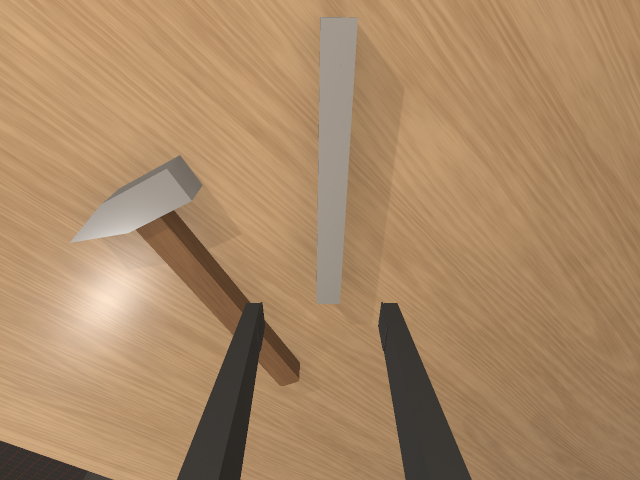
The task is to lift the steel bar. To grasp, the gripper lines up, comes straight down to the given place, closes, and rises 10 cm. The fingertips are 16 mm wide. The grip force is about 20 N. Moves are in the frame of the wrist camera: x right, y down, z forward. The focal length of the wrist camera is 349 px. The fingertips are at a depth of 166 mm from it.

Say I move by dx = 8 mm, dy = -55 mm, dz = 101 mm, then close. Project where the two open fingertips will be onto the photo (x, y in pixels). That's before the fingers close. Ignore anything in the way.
[296, 214] and [368, 214]

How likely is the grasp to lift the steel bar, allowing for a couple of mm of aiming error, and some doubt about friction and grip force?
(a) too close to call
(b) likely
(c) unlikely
a

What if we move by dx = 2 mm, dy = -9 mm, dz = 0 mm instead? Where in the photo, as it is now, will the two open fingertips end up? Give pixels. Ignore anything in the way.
[267, 294] and [382, 294]

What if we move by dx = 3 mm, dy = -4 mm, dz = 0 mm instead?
[269, 305] and [384, 305]

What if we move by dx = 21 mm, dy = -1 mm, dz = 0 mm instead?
[308, 311] and [423, 312]

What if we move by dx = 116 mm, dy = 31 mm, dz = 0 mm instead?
[507, 379] and [622, 379]

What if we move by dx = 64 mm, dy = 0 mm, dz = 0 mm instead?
[397, 314] and [513, 314]

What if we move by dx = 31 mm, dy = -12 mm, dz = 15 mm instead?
[327, 285] and [433, 285]

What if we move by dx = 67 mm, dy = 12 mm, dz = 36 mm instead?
[390, 321] and [484, 321]

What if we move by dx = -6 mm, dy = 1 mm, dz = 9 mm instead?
[254, 312] and [364, 312]
